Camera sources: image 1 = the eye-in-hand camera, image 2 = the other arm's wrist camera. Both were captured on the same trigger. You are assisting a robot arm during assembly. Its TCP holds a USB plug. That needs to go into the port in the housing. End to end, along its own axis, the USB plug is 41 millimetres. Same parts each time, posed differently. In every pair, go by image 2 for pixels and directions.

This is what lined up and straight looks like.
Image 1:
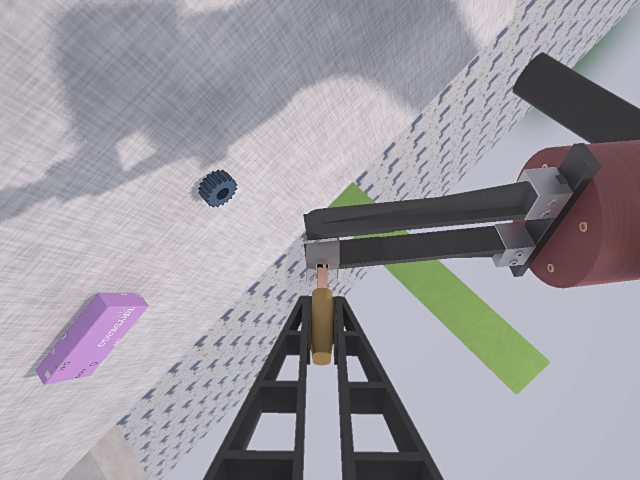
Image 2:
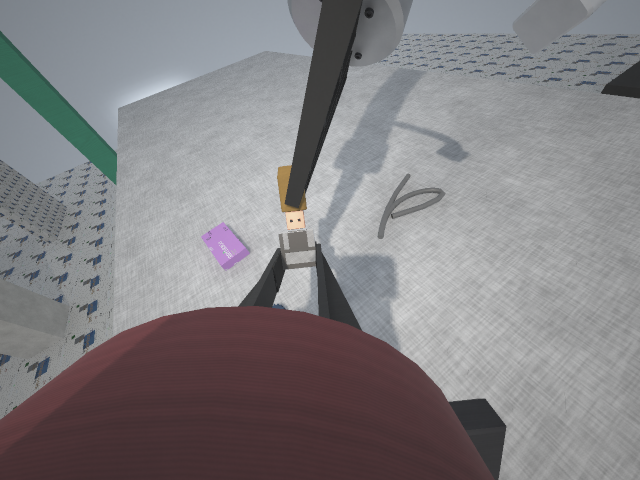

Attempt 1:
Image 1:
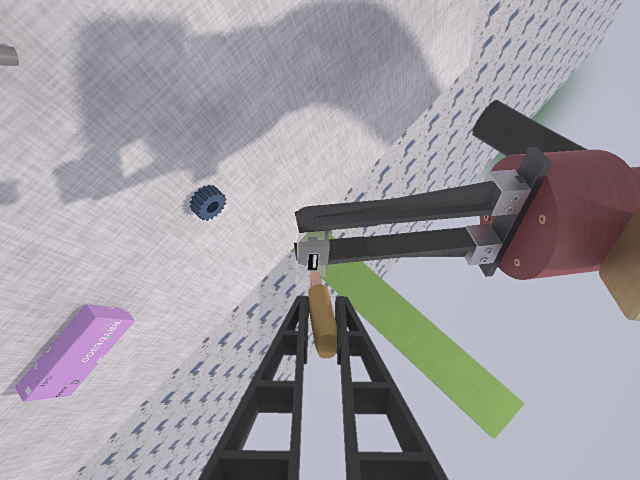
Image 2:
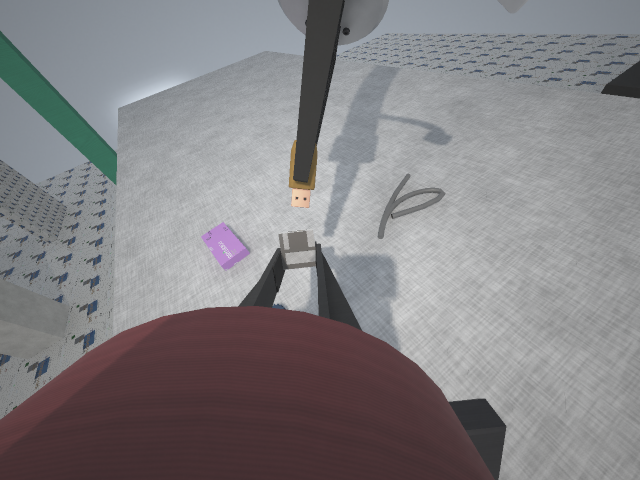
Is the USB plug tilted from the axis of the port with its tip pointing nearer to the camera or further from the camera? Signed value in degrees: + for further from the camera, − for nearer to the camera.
5

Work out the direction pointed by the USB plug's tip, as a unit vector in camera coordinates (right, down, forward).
[-0.09, 0.98, 0.20]

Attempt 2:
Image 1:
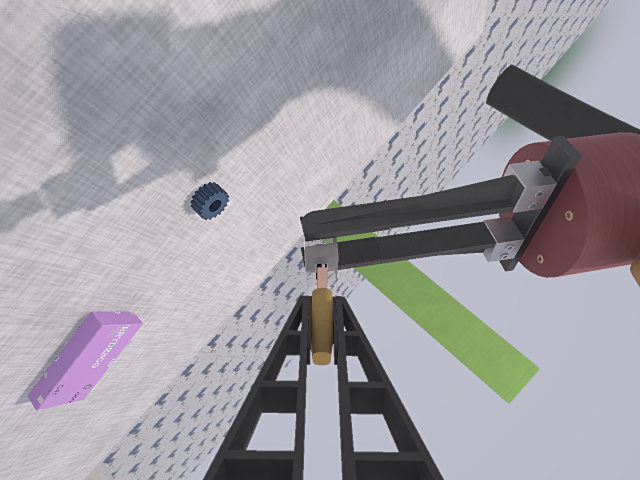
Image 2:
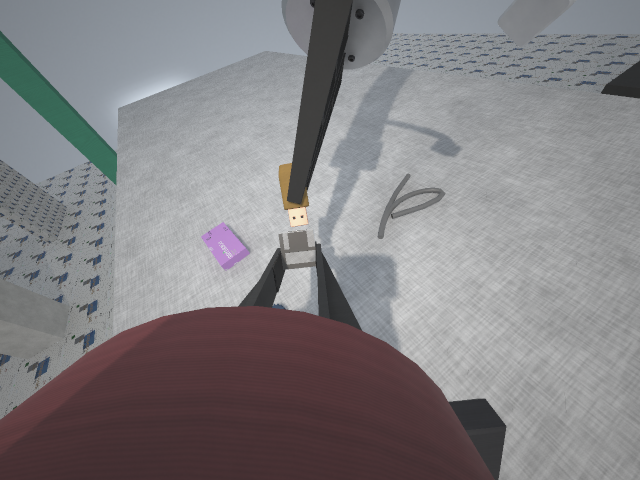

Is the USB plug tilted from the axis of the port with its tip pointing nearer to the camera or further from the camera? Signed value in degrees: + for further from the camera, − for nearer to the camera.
-4

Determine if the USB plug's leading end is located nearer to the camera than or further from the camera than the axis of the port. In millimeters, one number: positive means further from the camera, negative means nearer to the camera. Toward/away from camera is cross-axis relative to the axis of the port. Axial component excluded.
-0.3

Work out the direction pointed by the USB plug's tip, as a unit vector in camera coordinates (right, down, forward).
[0.16, 0.98, 0.06]

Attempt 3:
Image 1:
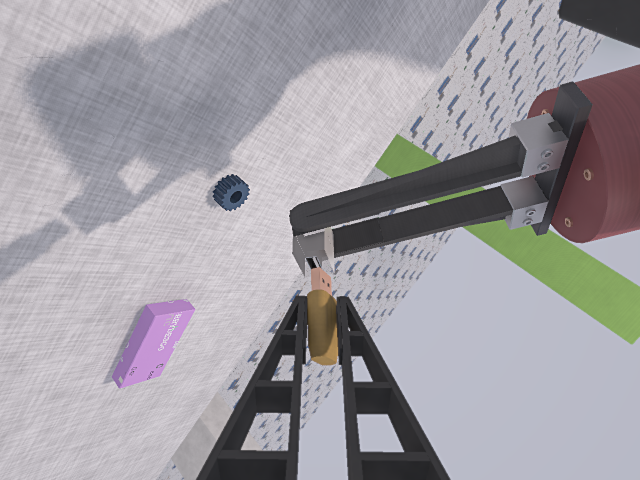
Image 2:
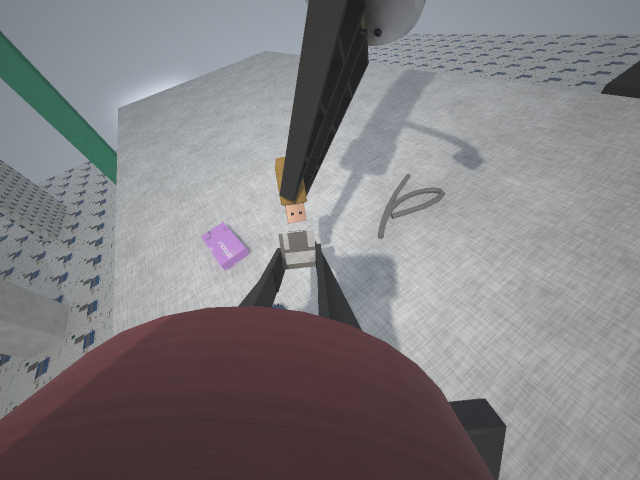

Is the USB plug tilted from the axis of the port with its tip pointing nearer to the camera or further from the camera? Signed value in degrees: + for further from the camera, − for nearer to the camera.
0

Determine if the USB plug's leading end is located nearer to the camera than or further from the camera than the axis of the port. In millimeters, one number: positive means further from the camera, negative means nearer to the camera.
-3.8

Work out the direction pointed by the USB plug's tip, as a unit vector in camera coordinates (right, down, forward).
[0.15, 0.98, 0.14]

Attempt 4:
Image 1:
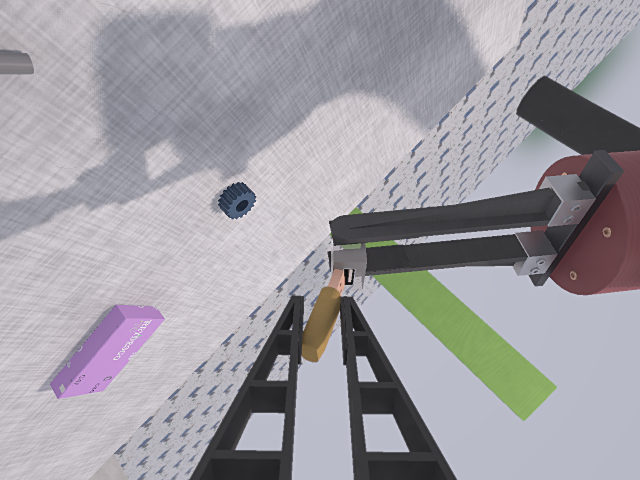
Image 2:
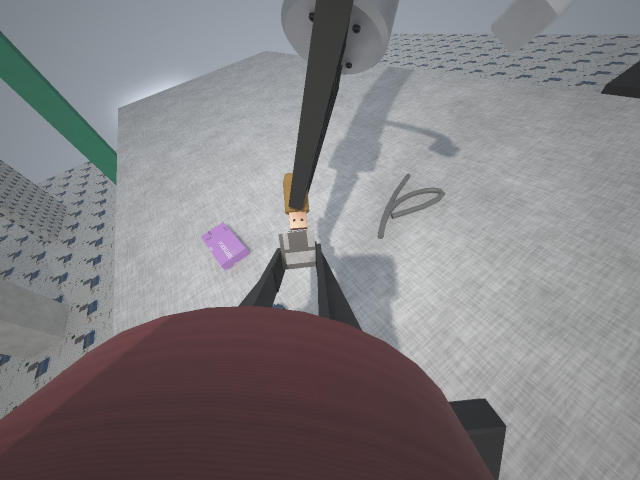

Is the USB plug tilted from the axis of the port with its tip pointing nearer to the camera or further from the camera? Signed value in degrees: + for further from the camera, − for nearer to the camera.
-19

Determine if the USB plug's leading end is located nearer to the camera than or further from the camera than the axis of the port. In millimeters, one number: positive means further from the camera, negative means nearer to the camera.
4.0

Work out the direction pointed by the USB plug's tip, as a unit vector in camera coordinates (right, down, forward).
[0.10, 0.97, -0.21]
